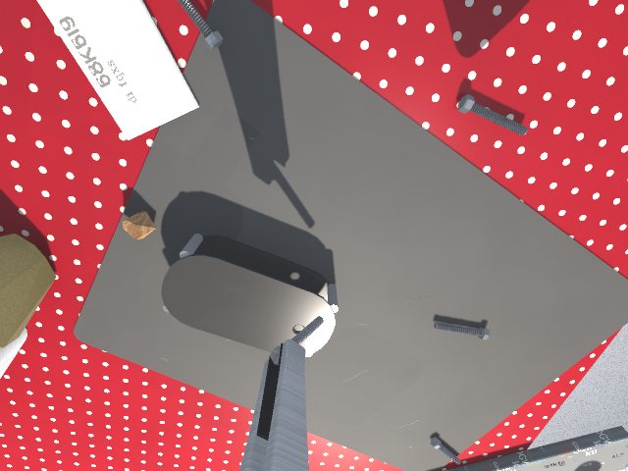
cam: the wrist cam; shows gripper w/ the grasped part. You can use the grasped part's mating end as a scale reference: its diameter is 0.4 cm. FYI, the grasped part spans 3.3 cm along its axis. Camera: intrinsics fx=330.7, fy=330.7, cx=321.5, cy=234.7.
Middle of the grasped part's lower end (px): (320, 319)
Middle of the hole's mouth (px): (299, 329)
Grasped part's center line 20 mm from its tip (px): (295, 341)
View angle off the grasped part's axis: 42°
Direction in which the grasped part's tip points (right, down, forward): [0.51, -0.24, 0.83]
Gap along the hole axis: 11 mm
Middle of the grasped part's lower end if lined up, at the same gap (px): (298, 344)
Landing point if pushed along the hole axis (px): (319, 305)
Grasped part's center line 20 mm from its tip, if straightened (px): (321, 352)
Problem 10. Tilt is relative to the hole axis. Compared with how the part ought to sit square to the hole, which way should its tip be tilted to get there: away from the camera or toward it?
Toward it
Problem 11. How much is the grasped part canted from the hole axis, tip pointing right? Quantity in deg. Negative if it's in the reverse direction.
32
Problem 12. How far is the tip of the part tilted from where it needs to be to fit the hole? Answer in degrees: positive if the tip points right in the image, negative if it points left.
+32°
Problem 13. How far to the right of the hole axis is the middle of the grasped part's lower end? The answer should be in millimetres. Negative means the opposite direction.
10
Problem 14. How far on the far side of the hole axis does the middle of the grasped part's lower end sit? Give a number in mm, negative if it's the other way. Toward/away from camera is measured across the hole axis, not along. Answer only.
-15
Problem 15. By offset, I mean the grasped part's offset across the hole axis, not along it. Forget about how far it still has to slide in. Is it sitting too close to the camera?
Yes
